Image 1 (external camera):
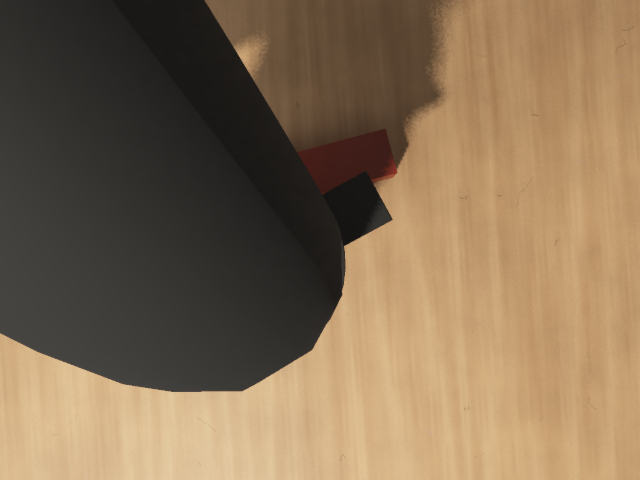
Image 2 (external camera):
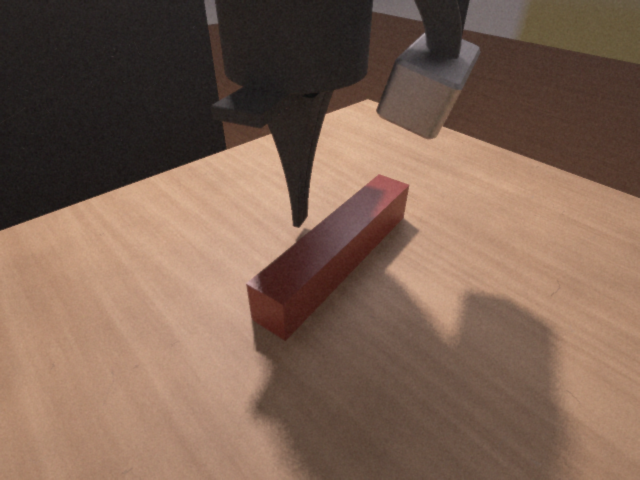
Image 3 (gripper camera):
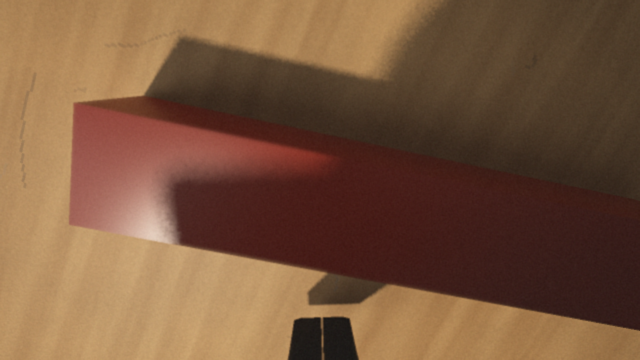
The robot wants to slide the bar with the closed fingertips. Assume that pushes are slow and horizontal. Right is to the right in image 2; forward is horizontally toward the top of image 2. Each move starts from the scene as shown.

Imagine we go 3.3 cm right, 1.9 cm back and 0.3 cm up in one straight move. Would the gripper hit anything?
Yes.

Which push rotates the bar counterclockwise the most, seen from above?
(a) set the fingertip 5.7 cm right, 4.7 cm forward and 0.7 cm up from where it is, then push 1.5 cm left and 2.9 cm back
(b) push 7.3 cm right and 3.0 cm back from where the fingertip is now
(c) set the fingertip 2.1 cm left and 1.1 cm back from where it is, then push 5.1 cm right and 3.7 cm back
(c)

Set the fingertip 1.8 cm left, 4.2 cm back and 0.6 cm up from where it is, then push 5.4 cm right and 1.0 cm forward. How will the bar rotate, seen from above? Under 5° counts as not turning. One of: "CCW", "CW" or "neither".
CCW

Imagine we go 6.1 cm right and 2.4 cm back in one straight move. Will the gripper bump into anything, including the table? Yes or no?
Yes

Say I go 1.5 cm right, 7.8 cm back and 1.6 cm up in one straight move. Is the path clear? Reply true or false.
false

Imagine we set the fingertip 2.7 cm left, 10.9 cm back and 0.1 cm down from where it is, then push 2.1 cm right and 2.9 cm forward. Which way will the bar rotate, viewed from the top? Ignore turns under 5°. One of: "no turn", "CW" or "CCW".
no turn

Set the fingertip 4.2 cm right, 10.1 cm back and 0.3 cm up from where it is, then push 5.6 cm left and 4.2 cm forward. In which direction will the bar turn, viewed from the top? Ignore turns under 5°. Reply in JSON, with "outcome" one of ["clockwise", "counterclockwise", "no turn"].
{"outcome": "clockwise"}

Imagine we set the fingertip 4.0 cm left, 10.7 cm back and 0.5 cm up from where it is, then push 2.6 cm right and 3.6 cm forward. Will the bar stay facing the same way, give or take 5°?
Yes

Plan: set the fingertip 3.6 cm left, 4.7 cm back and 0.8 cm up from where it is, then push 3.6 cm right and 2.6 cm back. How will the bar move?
It slides, and turns counterclockwise by about 15° (seen from above).

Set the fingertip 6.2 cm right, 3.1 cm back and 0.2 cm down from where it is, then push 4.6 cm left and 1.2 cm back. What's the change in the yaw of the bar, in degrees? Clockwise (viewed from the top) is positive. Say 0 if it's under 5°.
6

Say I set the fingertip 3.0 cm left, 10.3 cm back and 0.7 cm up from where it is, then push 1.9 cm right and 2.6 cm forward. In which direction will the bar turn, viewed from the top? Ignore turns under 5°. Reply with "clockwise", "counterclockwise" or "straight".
straight
